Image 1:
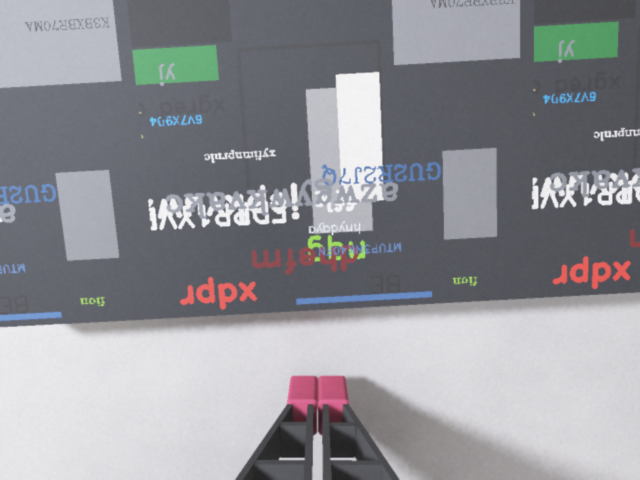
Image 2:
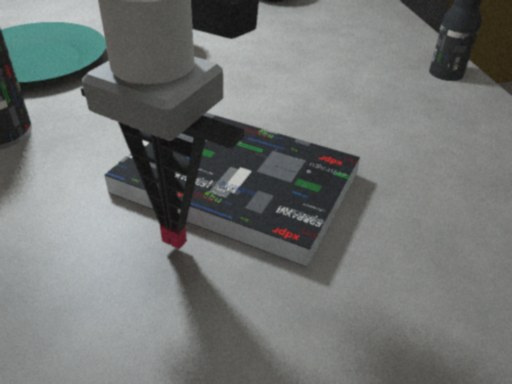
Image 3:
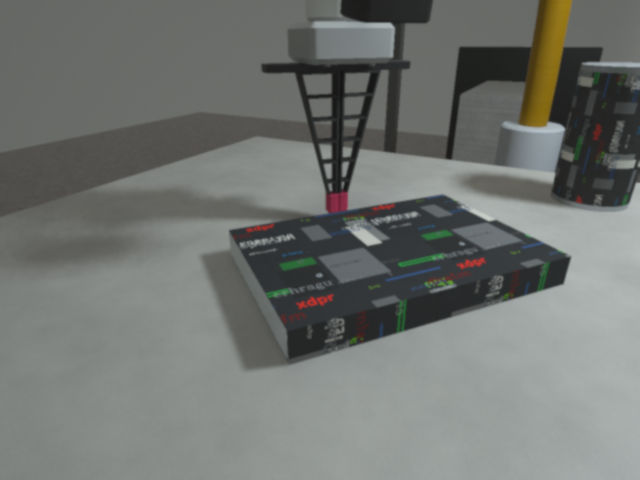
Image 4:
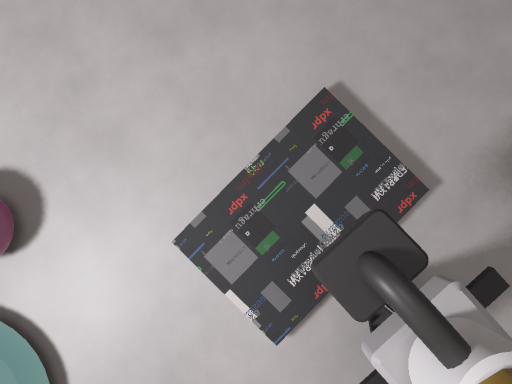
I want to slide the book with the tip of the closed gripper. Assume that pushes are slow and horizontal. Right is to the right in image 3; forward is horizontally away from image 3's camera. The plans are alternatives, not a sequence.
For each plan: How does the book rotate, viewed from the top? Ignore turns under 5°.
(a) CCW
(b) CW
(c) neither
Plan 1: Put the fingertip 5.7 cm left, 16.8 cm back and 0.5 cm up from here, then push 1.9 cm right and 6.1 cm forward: b
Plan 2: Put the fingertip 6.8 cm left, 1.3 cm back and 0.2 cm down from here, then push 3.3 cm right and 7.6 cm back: a
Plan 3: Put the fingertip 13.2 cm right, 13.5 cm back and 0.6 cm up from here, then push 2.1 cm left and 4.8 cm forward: a
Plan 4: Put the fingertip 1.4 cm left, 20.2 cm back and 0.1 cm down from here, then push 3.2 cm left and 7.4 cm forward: b
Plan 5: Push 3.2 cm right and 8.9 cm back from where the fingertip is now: c
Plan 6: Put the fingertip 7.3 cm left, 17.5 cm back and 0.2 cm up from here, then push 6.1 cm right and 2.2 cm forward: a
